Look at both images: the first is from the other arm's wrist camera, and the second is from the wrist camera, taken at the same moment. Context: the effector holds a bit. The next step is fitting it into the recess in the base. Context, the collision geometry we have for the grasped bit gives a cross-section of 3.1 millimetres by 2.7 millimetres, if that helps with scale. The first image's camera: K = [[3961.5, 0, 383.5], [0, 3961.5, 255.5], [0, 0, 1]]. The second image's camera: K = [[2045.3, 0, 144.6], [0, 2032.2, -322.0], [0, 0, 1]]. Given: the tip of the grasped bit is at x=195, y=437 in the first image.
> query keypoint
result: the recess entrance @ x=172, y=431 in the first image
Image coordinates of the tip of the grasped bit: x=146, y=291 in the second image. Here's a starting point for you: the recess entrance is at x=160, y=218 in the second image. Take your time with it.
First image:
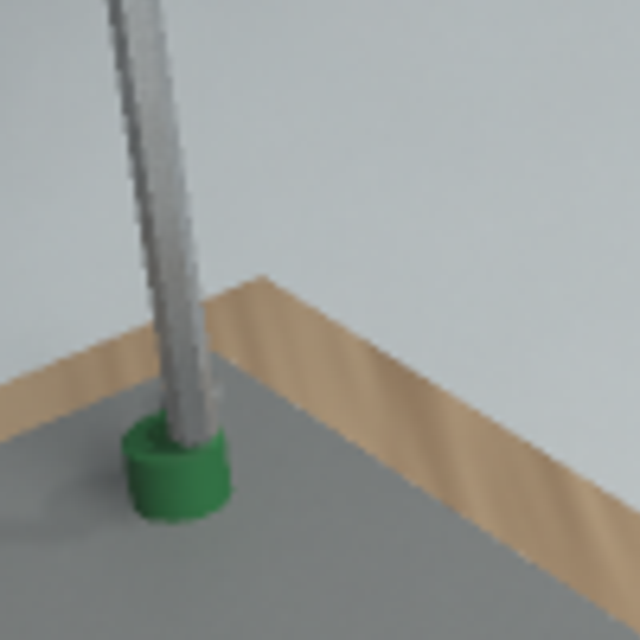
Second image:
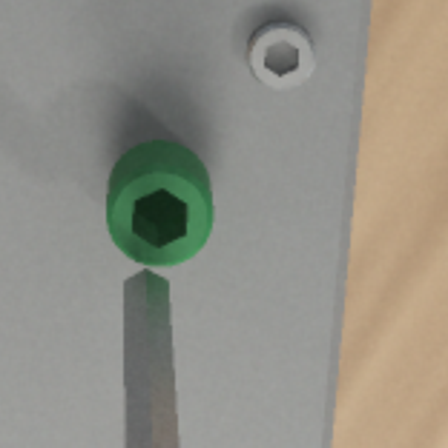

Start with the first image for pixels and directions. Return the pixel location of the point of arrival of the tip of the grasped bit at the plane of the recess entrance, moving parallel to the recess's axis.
x=198, y=458

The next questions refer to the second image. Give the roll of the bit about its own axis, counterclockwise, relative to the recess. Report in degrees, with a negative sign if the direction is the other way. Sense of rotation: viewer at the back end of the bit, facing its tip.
5

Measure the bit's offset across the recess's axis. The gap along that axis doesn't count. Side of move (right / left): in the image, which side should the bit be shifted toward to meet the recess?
Right

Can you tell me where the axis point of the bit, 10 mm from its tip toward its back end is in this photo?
x=148, y=363

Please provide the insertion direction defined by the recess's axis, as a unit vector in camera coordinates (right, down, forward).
[0.00, -0.11, 0.99]

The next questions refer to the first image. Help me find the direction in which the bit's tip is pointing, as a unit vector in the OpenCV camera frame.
[0.10, 0.88, 0.45]

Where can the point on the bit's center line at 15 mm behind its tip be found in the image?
x=165, y=222

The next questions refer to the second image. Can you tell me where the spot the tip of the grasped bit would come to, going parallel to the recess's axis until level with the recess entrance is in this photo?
x=146, y=281

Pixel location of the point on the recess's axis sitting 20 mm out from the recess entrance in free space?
x=163, y=364

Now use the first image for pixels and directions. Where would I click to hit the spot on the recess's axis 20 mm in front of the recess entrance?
x=130, y=149

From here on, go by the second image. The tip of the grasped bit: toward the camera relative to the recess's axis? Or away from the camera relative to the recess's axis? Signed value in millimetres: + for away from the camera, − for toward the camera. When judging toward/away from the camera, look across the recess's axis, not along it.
4.0

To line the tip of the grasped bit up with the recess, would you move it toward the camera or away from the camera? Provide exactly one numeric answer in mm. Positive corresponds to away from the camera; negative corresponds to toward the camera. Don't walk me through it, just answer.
-4.0
